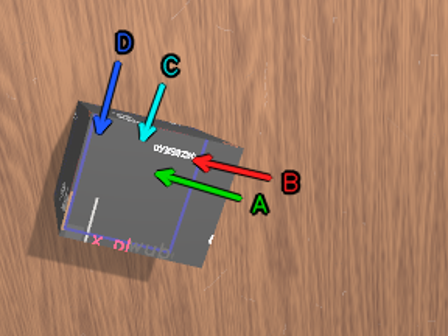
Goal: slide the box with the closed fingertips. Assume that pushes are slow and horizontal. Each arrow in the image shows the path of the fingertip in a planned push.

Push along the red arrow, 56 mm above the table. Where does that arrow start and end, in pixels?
From (268, 177) to (196, 160)

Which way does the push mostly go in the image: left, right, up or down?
left

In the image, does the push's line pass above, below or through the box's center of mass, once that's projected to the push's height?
Above it

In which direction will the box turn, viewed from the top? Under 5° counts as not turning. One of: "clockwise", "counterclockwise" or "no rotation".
counterclockwise
